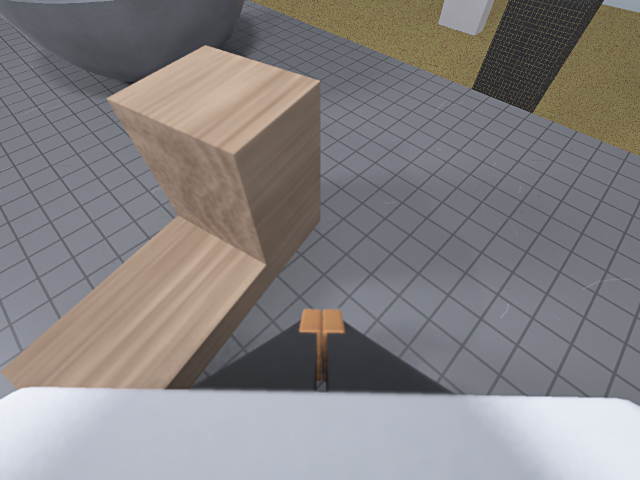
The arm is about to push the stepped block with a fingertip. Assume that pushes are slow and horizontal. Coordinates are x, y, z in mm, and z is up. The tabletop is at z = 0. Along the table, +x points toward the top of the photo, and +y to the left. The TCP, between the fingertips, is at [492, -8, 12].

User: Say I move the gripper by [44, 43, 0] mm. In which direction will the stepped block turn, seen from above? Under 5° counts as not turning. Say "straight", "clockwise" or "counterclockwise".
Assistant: straight

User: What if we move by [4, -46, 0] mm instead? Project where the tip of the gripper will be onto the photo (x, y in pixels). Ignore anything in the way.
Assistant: [438, 320]

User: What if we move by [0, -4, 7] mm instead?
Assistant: [331, 324]

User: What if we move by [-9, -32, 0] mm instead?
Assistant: [409, 355]
